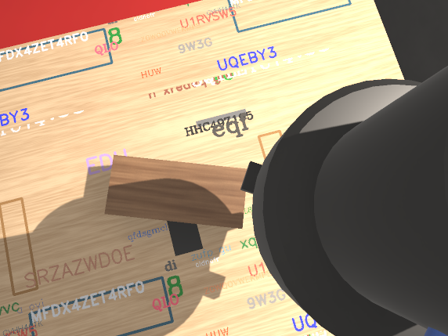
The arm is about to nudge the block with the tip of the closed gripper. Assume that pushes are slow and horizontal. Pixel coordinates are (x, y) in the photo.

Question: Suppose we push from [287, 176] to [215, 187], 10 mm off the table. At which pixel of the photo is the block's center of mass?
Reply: [179, 193]

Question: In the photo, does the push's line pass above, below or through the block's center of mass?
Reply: Through it

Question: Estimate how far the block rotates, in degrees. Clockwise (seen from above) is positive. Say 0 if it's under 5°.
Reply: 0
